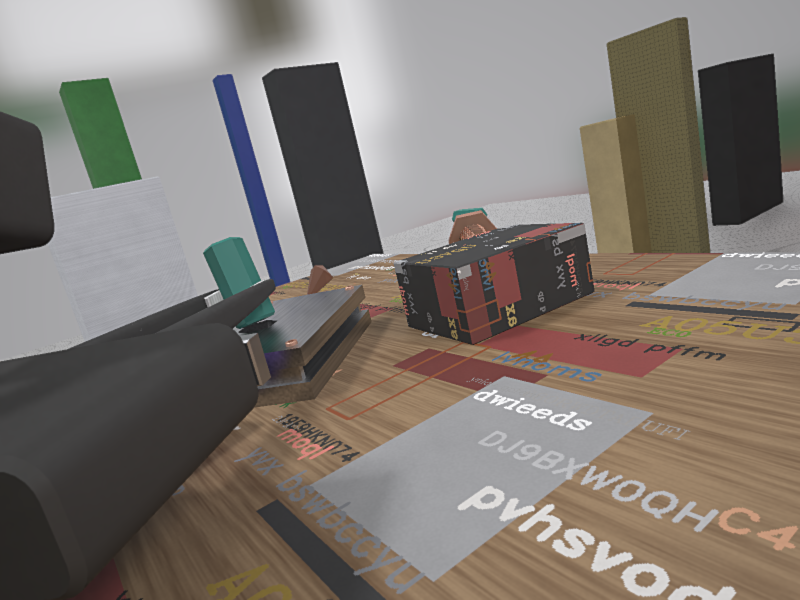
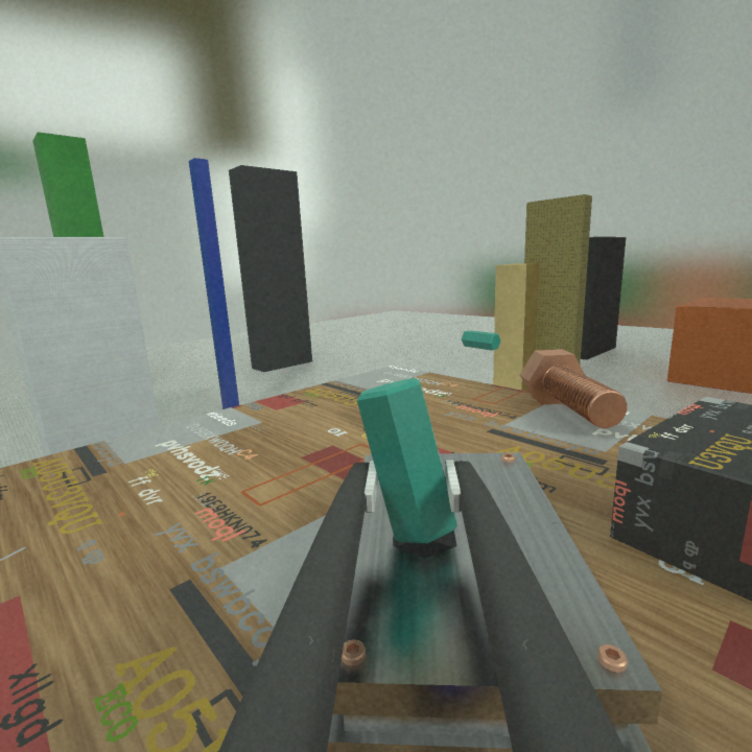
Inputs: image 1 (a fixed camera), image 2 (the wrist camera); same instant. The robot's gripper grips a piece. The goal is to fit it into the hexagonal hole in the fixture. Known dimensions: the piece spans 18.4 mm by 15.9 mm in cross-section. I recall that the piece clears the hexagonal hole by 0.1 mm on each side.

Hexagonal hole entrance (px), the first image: [257, 326]
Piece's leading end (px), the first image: [256, 321]
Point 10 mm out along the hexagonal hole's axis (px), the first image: [251, 305]
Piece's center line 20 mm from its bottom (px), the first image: [238, 281]
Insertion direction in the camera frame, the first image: [0.22, 0.95, 0.23]
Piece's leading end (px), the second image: [426, 529]
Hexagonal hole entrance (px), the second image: [423, 535]
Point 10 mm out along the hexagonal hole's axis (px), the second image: [423, 500]
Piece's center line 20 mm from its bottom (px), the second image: [406, 455]
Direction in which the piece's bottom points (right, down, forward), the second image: [0.26, 0.96, 0.07]
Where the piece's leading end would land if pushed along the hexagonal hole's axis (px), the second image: [426, 537]
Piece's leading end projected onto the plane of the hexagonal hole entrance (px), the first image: [258, 326]
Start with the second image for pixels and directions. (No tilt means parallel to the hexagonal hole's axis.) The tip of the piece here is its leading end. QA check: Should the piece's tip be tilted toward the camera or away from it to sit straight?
The tip should be tilted 9° away from the camera.
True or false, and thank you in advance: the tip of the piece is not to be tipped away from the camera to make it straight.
False
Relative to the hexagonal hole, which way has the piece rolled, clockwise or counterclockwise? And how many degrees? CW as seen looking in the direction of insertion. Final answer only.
0°
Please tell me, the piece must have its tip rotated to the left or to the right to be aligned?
To the left.
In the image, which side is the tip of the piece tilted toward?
Right
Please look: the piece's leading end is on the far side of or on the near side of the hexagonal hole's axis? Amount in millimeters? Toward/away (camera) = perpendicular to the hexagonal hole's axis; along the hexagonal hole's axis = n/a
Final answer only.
0.9 mm to the near side
